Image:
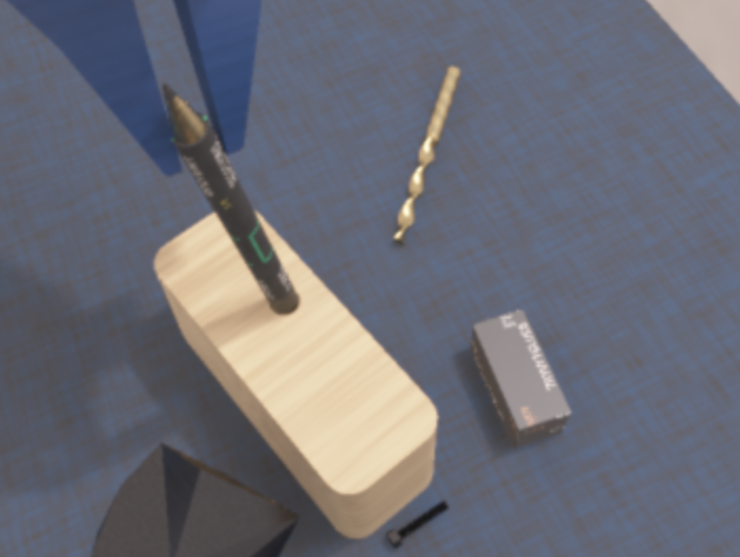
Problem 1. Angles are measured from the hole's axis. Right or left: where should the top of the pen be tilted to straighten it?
right

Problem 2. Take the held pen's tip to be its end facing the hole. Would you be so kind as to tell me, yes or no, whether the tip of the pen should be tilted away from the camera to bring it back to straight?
No

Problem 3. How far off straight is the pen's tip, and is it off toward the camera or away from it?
5°, away from the camera

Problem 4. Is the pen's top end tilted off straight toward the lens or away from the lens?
Toward the lens, 5 degrees.
